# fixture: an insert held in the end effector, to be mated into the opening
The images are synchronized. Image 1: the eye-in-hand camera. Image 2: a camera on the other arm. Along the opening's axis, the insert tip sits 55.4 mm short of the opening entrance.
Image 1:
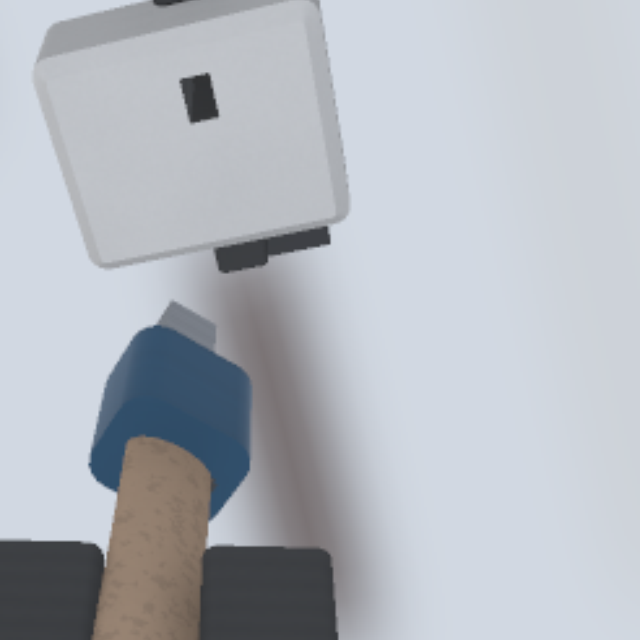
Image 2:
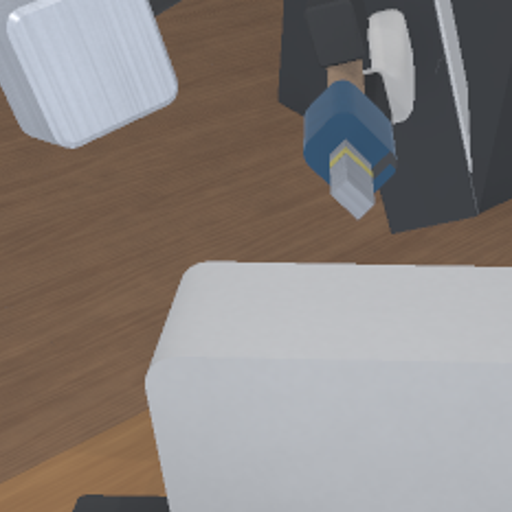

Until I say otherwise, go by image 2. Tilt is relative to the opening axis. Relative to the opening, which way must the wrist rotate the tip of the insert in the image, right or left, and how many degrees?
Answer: Left, 5 degrees
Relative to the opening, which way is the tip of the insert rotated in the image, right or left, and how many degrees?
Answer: Right, 5 degrees
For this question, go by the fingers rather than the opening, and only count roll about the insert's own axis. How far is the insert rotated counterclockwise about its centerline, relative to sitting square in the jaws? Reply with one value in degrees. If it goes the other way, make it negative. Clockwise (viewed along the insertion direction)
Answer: -30
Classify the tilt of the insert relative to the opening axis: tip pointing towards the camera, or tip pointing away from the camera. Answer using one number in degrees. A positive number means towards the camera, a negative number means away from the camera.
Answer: 1
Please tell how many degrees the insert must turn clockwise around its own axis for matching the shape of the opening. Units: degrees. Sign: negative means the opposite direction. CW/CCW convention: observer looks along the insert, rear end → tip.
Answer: 46
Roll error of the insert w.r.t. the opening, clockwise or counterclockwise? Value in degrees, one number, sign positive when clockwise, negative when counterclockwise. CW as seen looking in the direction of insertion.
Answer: -46
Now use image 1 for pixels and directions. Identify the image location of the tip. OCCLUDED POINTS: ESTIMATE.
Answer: (186, 323)
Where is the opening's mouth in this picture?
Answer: (199, 98)
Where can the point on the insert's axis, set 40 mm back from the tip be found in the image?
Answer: (157, 561)
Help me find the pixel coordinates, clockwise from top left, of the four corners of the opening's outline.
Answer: (180, 79), (209, 73), (218, 116), (190, 123)
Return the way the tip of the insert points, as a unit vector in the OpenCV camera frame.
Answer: [0.05, -0.61, 0.79]
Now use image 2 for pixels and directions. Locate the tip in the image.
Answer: (352, 200)
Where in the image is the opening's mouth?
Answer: (305, 455)
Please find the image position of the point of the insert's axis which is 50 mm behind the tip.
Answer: (345, 70)
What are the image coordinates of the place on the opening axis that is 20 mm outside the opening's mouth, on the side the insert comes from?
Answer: (322, 342)
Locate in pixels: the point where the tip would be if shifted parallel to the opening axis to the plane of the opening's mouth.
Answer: (317, 455)
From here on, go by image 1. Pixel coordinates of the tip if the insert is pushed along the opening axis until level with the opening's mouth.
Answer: (201, 107)
